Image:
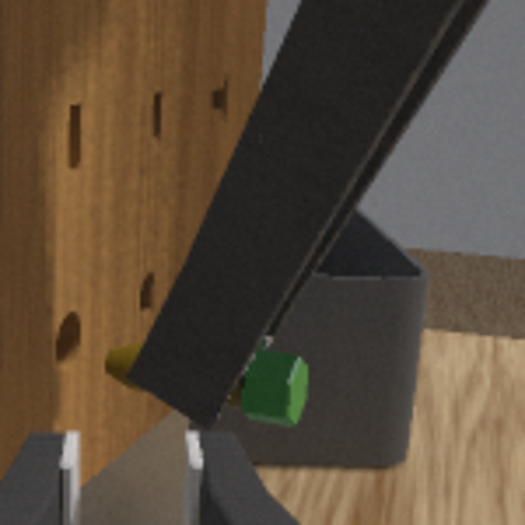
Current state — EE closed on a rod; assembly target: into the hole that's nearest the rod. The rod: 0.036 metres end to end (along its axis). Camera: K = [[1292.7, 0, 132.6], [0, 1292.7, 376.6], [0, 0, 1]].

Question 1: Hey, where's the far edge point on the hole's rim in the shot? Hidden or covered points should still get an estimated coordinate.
(80, 343)
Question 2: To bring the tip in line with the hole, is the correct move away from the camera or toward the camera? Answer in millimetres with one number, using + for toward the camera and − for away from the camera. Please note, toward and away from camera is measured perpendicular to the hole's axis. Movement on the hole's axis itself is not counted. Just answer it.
1.0
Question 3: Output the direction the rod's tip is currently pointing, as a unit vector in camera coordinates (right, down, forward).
[-0.92, -0.15, 0.37]
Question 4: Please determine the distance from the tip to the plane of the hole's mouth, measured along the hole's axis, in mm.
8.6 mm
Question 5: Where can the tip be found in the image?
(110, 361)
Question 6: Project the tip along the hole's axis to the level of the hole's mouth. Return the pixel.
(68, 354)
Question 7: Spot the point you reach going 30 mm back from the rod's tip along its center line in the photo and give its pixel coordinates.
(264, 386)
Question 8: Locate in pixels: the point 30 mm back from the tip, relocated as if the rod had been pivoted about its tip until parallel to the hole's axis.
(264, 388)
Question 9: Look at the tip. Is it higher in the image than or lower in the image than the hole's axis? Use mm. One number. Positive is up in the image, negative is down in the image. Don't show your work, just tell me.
-2.5
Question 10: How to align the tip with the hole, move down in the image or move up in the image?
up
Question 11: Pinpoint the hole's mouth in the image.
(68, 341)
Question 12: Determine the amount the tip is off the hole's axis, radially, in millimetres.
2.7 mm
